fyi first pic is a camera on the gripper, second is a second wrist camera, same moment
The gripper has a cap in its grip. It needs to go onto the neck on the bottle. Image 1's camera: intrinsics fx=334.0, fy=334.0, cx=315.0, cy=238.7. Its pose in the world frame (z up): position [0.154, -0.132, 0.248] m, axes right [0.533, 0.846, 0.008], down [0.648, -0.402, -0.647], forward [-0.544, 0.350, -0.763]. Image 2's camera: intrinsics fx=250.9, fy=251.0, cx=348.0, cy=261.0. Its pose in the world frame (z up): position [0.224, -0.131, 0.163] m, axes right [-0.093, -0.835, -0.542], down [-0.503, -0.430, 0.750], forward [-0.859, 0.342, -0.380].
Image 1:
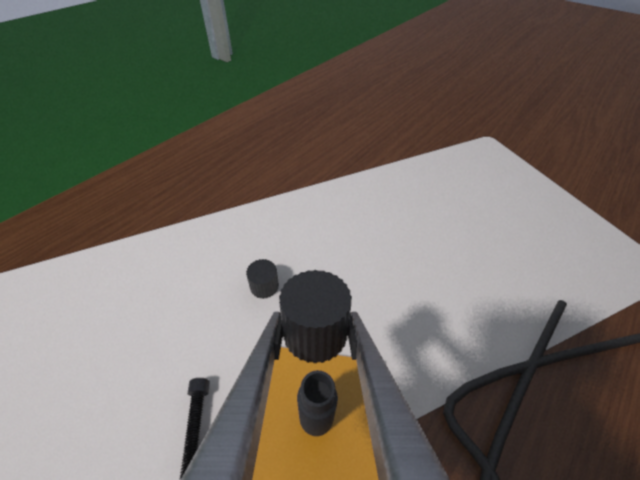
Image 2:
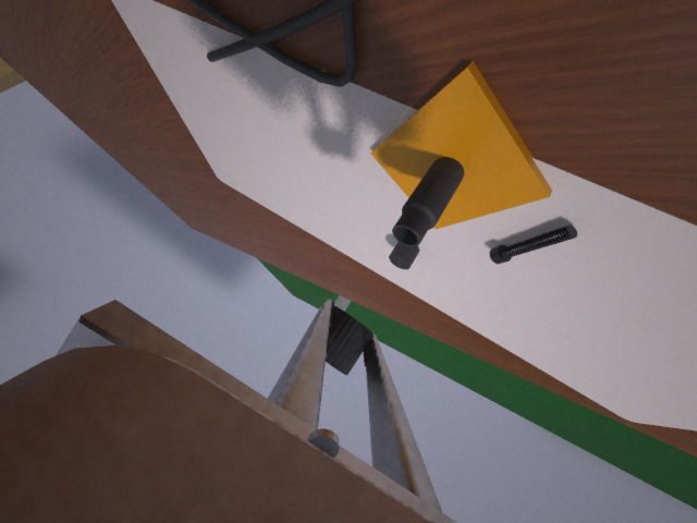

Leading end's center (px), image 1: (315, 333)
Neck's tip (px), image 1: (317, 387)
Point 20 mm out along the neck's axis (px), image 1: (318, 372)
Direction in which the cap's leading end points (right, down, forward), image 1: [0.00, 0.74, 0.67]
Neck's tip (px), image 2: (405, 236)
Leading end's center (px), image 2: (353, 320)
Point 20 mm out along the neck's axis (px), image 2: (387, 265)
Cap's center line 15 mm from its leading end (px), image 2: (333, 348)
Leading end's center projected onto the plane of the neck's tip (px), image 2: (404, 240)
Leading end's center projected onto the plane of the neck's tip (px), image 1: (314, 380)
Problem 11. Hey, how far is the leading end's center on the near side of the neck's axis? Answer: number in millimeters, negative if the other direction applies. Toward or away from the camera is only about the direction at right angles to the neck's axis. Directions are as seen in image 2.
-3.5
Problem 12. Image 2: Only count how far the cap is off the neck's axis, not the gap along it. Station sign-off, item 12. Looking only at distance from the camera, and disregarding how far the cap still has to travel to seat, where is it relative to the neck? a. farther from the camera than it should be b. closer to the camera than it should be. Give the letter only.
a
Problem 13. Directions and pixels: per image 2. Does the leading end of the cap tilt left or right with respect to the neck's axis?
Right
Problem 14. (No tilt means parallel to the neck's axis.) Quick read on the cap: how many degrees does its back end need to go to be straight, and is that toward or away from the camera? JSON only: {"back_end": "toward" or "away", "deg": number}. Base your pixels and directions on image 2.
{"back_end": "toward", "deg": 7}
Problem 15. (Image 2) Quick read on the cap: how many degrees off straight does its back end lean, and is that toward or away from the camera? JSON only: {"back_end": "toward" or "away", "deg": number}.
{"back_end": "away", "deg": 7}
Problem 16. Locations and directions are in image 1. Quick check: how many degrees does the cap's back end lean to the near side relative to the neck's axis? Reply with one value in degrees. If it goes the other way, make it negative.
-8
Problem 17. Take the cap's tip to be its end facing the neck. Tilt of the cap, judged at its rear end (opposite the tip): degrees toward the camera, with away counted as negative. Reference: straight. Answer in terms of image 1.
-8°
